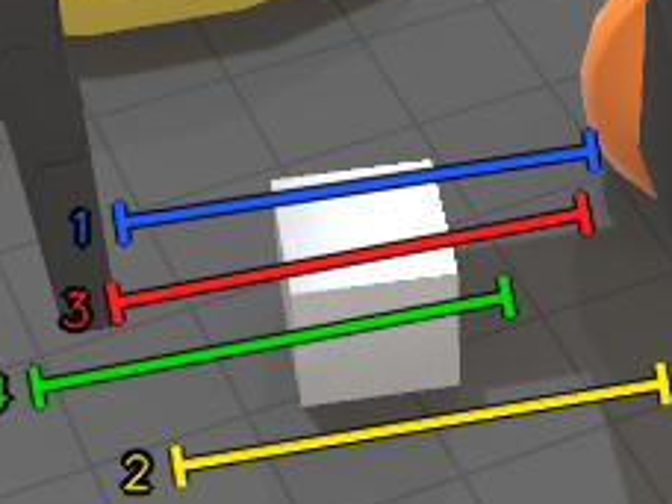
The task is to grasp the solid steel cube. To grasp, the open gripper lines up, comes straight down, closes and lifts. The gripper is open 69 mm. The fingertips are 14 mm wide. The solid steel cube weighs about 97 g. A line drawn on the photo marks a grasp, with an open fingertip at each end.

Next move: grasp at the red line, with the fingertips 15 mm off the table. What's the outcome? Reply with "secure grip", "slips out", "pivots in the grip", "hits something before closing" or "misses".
secure grip
